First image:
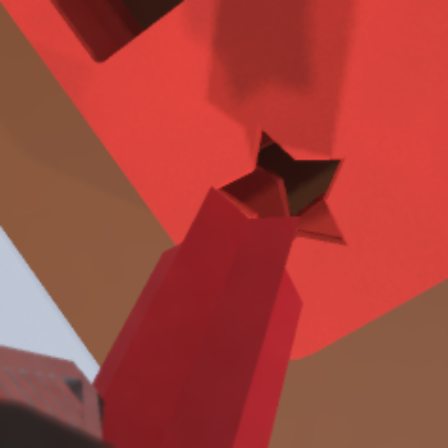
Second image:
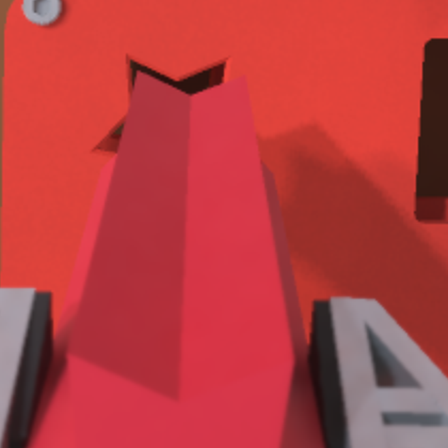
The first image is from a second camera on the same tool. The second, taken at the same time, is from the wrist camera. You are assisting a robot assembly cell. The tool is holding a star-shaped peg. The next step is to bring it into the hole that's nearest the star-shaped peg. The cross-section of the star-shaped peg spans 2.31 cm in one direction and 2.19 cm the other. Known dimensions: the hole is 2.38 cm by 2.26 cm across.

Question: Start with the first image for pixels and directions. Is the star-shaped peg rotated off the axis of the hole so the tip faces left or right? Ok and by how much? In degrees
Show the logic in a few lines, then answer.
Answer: Tip at (238, 256)
50 mm back along its center line: (168, 436)
If it were straight, that would be at (119, 422)
The difference has a component of 49.4 px right
At about 8.25 px/mm, that's 49.4 / 8.25 = 6.0 mm
Its tail end leans asin(6.0 / 50) = 7° that way, so its tip points left
So: left, 7°
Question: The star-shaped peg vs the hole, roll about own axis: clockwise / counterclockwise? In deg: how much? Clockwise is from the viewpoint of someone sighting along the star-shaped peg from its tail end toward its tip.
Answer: 0°
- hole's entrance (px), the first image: (284, 196)
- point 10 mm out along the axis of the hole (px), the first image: (269, 216)
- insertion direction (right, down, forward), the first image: [0.38, -0.18, 0.91]
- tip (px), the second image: (189, 144)
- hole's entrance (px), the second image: (176, 126)
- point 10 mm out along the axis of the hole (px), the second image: (181, 136)
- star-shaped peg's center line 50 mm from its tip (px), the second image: (184, 272)
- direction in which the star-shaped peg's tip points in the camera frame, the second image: [-0.04, -0.21, 0.98]
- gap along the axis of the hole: 25.1 mm
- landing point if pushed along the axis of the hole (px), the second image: (176, 117)
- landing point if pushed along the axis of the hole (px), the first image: (278, 201)
